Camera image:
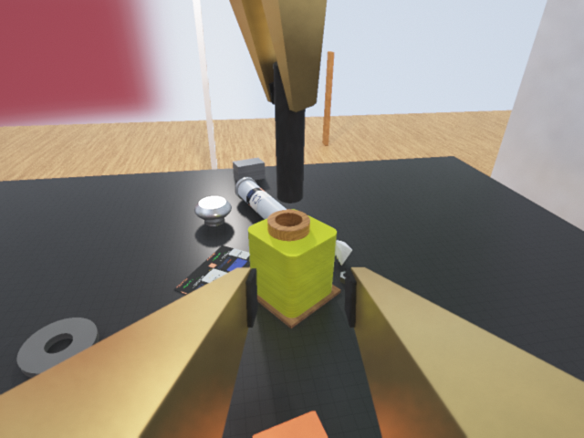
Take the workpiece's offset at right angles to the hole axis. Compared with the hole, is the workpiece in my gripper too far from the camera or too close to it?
It's too close to the camera.

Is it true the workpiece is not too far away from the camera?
Yes

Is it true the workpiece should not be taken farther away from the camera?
No

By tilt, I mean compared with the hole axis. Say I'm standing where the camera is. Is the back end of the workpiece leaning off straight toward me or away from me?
Toward

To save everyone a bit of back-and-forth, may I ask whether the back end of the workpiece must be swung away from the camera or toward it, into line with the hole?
Away

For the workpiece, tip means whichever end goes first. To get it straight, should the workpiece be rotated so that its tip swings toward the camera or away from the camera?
Toward the camera
